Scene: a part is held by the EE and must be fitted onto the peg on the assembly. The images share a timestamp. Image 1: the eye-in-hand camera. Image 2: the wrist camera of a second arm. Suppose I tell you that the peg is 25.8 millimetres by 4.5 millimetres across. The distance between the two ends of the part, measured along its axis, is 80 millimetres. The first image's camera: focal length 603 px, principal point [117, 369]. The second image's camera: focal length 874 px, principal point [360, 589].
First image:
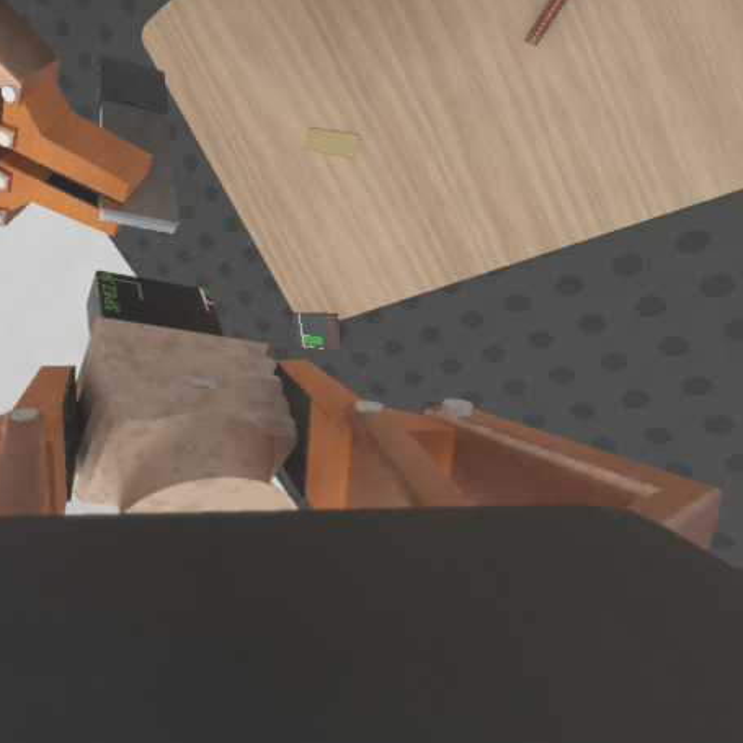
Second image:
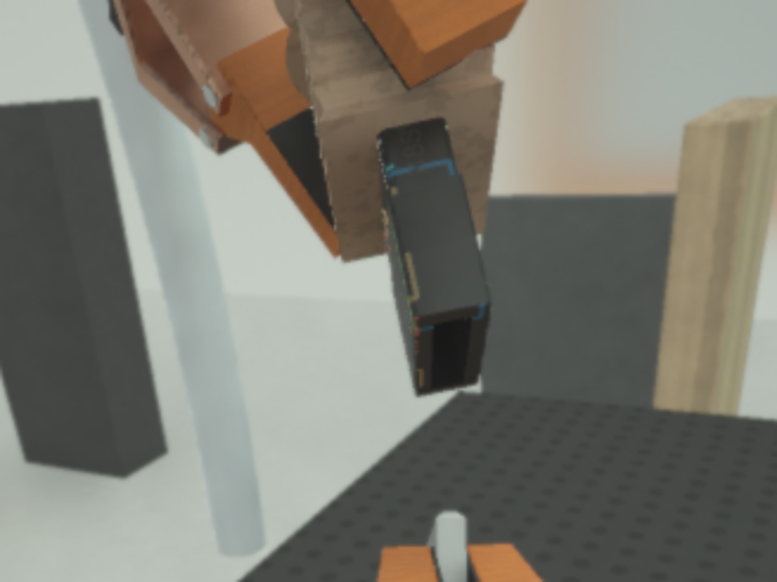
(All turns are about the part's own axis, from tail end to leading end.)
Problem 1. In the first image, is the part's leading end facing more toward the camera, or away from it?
Away
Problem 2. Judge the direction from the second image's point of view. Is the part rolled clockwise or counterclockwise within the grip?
Counterclockwise
